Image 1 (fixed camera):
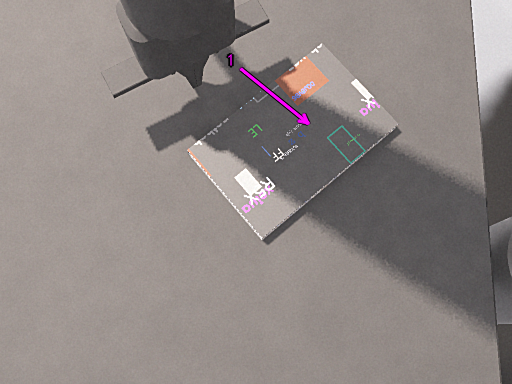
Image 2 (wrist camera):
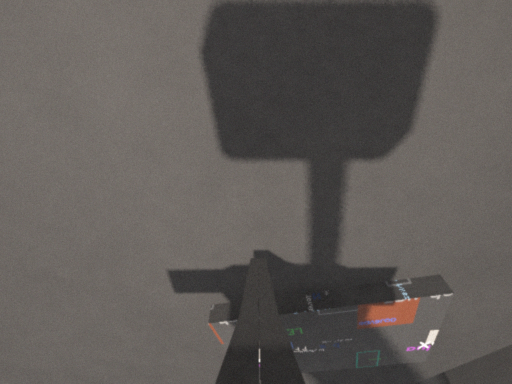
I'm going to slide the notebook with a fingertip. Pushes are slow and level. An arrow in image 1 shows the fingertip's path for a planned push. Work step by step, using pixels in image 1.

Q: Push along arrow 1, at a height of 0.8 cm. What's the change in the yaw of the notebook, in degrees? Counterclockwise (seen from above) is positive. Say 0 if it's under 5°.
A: Center of mass: (292, 139)
Path: (241, 69) to (307, 122)
Looking along the push, its line passes 1.7 cm left of the center of mass.
Pushing on the left turns it clockwise.
Answer: -22
